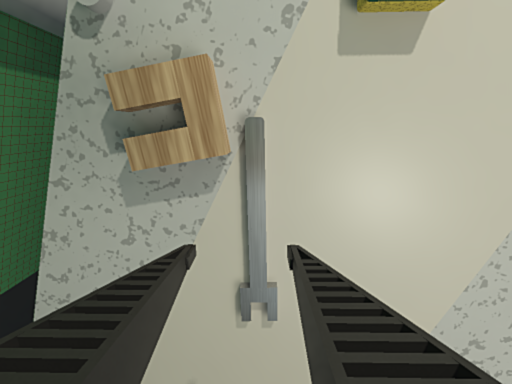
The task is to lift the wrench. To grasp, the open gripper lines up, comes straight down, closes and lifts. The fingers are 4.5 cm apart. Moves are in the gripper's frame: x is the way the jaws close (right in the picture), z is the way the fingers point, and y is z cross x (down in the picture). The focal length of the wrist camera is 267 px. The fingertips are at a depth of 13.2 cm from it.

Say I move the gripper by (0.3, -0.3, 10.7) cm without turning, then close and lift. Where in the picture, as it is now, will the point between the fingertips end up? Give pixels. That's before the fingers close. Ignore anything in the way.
(253, 192)

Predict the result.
The fingers miss it, and close on air.

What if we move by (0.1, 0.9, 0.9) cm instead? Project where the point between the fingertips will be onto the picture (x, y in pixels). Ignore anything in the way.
(244, 257)

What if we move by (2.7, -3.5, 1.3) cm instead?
(294, 176)

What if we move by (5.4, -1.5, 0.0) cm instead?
(354, 220)

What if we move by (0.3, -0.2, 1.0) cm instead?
(249, 238)
